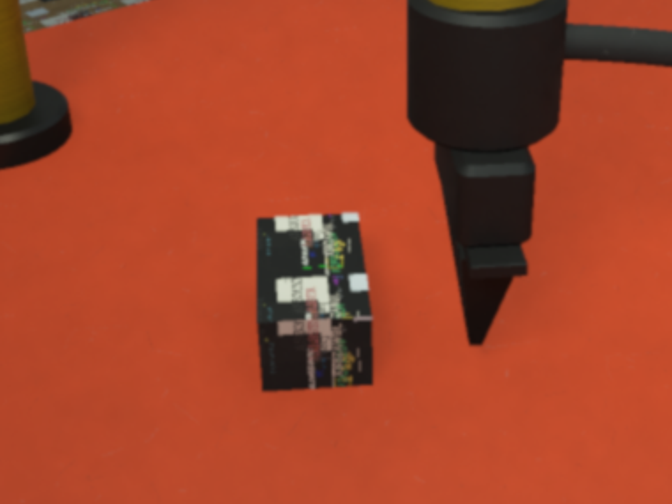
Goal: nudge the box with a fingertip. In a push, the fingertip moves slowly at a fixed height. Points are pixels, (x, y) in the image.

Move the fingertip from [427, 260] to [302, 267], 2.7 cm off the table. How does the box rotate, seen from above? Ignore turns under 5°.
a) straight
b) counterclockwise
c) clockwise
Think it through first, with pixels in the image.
In the image, it goes mostly left.
The center of mass is at [312, 297]. Projected to the push's height, it's at [311, 282].
The push's line passes above the center of mass.
Pushing left, above the center of mass, turns it counterclockwise.
Answer: b
